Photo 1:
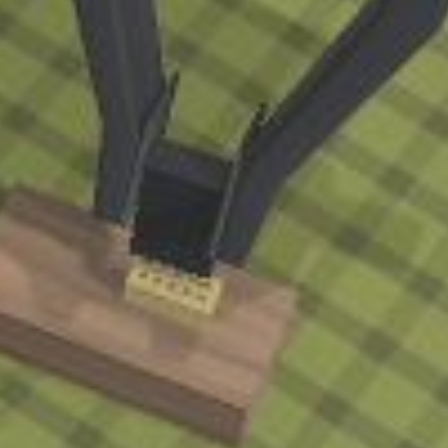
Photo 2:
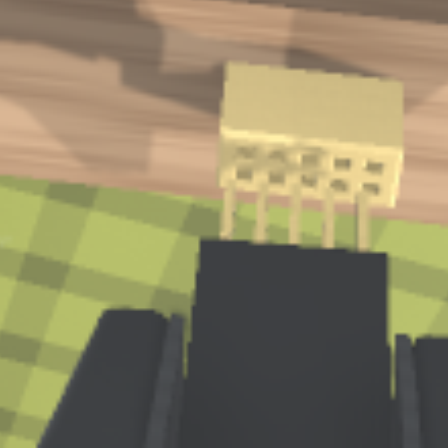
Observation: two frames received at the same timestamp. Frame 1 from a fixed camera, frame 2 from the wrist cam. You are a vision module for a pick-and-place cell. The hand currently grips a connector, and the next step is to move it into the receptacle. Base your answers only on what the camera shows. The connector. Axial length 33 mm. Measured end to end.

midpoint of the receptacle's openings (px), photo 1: (174,279)
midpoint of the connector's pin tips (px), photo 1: (170,270)
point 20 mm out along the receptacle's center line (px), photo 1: (186,215)
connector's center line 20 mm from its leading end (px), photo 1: (182,206)
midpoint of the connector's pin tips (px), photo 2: (296,197)
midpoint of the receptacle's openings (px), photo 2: (308,172)
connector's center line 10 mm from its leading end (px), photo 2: (289,328)
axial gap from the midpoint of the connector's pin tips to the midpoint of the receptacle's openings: 2.3 mm
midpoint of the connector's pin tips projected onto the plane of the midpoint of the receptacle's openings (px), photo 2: (297,171)
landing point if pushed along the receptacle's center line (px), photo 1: (169,277)
